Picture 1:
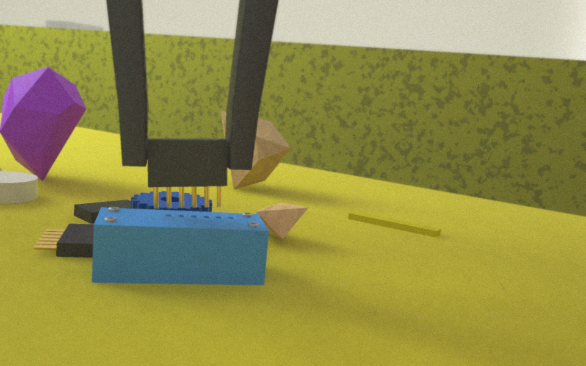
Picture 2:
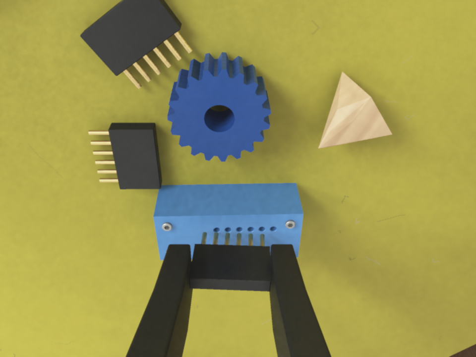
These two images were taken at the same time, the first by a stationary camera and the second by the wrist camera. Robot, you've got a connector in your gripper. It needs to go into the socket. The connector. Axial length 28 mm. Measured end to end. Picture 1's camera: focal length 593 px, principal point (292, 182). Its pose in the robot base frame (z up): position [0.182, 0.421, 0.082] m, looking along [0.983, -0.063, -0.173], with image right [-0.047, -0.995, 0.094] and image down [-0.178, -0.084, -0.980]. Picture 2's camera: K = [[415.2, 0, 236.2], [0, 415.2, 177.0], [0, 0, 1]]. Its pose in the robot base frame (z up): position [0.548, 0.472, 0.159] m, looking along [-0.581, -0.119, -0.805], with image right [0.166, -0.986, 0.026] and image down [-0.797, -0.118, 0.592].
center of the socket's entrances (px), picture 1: (200, 216)
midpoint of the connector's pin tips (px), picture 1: (188, 207)
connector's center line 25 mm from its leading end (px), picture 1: (187, 146)
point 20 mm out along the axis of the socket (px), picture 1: (203, 168)
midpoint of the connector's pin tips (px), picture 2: (233, 234)
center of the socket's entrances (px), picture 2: (245, 229)
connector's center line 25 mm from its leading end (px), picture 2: (230, 279)
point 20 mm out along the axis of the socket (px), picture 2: (247, 263)
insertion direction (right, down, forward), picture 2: [-0.03, -0.59, 0.81]
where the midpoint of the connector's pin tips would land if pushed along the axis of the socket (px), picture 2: (233, 228)
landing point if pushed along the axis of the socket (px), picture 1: (187, 215)

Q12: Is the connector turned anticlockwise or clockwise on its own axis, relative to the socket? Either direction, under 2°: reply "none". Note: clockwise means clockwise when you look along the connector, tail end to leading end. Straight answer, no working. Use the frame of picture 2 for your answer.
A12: none

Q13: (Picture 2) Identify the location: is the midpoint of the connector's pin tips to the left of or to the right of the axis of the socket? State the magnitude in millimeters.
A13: left, 5.3 mm

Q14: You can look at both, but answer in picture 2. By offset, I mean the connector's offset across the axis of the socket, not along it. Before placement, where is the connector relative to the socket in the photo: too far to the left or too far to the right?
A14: It's too far to the left.

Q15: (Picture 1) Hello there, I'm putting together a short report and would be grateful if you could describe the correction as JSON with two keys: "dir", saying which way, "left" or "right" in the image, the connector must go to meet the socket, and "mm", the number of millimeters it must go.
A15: {"dir": "right", "mm": 5.4}

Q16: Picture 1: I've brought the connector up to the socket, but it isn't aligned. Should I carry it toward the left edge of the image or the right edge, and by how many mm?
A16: The right edge, 5.4 mm
